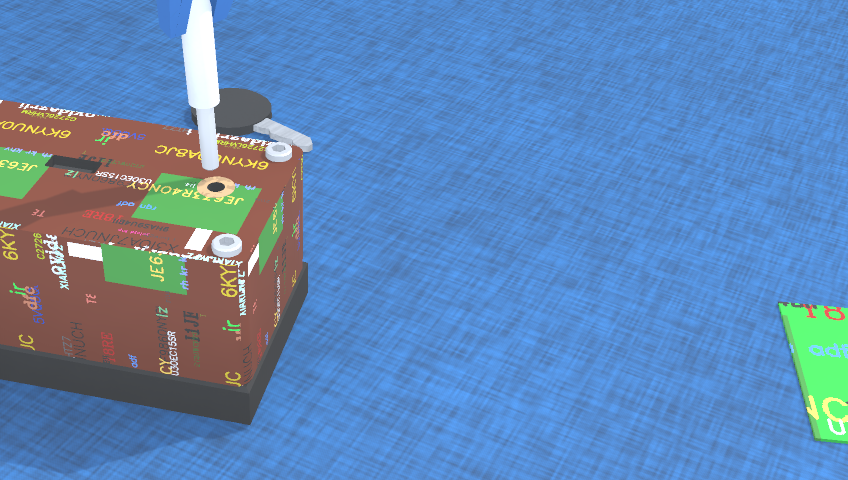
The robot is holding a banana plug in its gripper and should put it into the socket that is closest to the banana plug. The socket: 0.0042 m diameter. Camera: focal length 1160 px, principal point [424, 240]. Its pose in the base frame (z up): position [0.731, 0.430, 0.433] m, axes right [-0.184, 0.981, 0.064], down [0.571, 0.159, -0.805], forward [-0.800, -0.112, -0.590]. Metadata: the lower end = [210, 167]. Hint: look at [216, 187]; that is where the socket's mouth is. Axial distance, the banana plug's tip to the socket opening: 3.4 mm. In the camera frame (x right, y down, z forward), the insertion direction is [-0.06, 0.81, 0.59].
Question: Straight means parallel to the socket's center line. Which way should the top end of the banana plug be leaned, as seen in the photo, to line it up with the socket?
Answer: Right
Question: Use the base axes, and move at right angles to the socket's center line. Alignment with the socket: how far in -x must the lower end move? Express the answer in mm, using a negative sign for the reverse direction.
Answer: -2.8
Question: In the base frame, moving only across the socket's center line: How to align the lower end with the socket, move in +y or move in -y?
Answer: +y
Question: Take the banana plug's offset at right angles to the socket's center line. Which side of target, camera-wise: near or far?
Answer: Far.
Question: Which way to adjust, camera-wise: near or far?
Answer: Near.
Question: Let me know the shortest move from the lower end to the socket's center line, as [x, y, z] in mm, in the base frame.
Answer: [2.8, 2.1, 0.0]
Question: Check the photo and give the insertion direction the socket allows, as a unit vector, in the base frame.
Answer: [0.00, 0.00, -1.00]
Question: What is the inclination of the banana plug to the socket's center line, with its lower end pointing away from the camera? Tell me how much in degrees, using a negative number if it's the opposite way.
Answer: 0
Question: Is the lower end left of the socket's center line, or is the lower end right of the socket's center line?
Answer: Left
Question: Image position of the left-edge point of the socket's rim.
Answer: [207, 187]
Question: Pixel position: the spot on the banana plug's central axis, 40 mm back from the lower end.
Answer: [195, 12]
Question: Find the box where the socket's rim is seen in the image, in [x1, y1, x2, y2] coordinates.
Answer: [207, 182, 225, 192]
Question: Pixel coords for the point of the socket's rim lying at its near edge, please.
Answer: [216, 192]
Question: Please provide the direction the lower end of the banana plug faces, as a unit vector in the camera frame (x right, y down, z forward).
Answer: [-0.03, 0.80, 0.60]
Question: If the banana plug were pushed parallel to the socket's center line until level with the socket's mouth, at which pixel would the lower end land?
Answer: [211, 179]
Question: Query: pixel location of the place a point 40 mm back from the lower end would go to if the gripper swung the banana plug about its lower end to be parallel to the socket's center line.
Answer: [202, 12]
